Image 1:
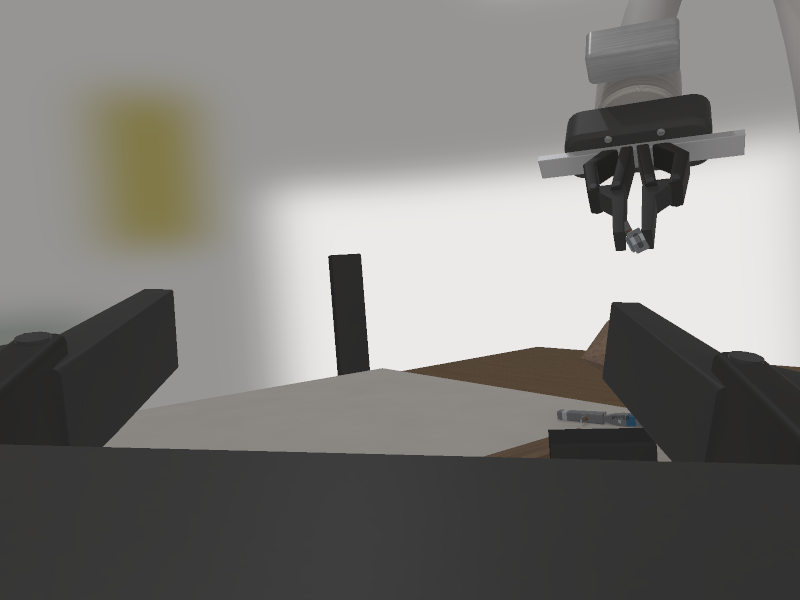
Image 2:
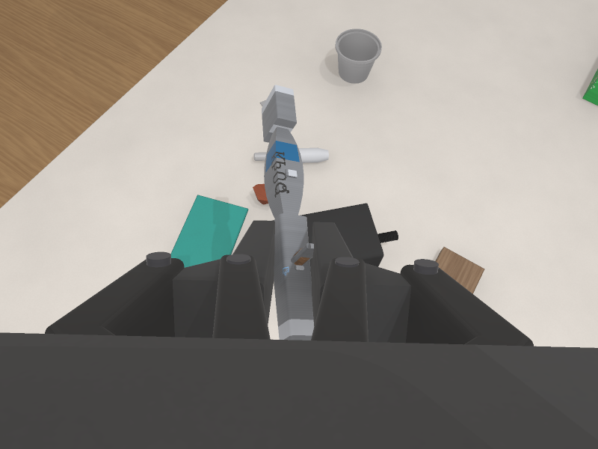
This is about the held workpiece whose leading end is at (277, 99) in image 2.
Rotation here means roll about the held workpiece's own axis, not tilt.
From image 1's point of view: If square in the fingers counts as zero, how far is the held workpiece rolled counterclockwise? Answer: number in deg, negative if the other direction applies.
24
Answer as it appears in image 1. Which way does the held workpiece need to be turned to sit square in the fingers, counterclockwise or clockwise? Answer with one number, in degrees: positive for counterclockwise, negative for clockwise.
-24
